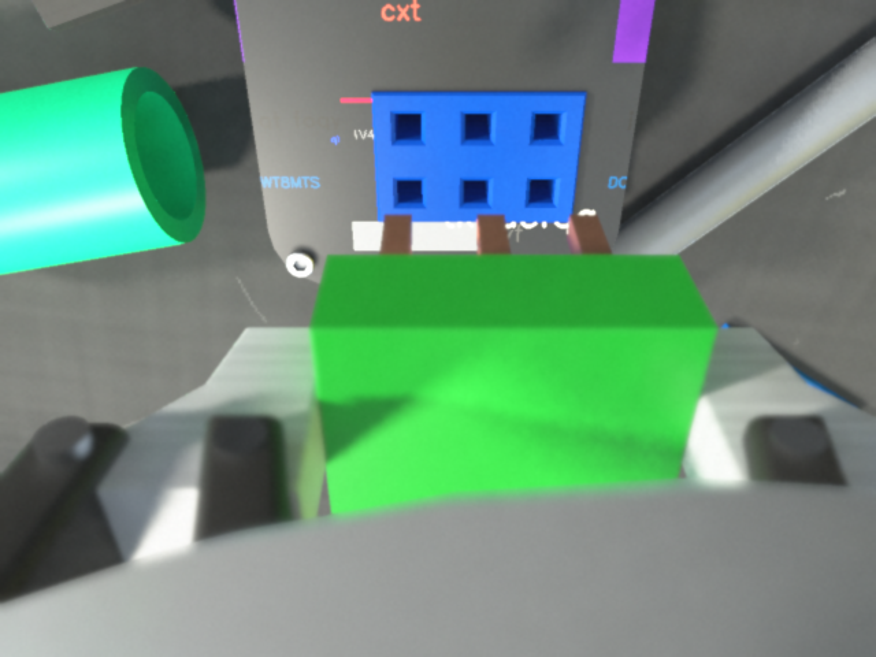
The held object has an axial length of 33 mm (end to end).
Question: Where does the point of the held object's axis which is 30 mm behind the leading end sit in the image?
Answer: (504, 415)
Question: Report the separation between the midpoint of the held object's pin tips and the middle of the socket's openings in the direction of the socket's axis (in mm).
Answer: 36.5 mm
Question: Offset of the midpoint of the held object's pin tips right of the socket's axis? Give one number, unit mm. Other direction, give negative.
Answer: -0.1
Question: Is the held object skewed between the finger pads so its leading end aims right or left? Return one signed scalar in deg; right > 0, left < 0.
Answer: 0.0
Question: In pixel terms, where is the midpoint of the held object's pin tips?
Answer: (488, 266)
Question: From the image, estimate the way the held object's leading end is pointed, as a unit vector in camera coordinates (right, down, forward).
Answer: [0.00, -0.58, 0.82]
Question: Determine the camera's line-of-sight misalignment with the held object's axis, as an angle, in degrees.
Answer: 30.7°
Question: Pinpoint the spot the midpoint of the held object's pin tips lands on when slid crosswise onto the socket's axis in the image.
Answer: (488, 266)
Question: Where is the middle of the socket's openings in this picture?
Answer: (477, 161)
